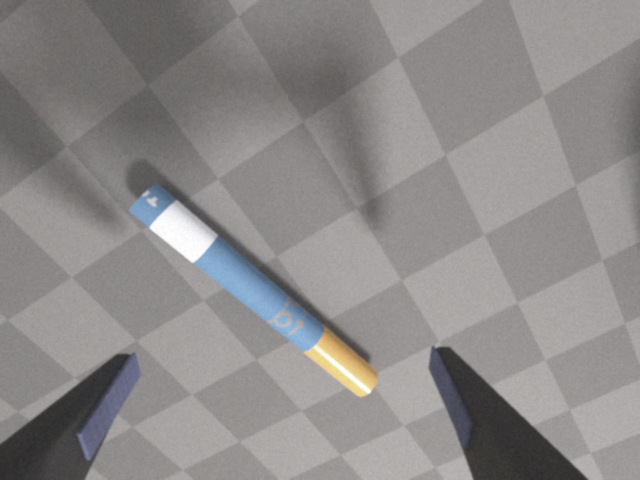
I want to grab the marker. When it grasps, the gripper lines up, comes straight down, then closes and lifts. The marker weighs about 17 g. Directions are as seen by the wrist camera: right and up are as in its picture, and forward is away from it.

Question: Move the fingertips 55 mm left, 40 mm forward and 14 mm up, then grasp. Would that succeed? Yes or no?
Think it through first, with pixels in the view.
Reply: Open fingertips: (62, 304) and (286, 300)
Their height above the table: 8 mm
Way in: a finger hits the marker at (287, 316).
Answer: No

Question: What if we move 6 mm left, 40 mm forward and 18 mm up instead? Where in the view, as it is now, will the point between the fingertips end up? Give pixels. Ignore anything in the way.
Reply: (280, 293)

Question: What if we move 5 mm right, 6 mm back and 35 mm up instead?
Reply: (299, 262)

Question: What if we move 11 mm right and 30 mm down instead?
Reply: (315, 444)

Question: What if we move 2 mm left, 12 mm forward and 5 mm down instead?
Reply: (282, 362)
